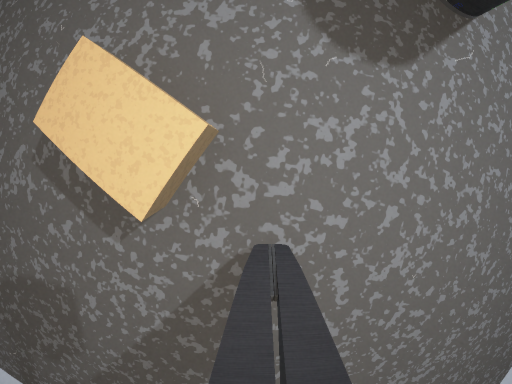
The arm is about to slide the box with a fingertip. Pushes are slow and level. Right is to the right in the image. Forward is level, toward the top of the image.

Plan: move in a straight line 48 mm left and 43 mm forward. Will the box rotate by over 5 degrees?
No

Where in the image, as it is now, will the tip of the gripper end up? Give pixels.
[175, 164]
